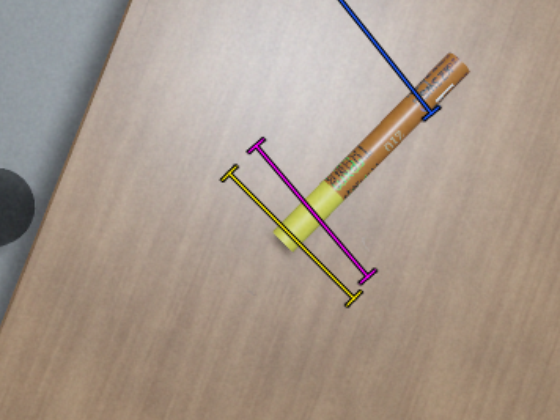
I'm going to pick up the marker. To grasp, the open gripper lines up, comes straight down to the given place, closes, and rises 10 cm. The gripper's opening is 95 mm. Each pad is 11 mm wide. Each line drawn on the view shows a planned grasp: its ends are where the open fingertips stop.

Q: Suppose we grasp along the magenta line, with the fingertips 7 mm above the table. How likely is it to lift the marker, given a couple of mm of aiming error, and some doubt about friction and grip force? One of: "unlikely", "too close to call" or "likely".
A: likely
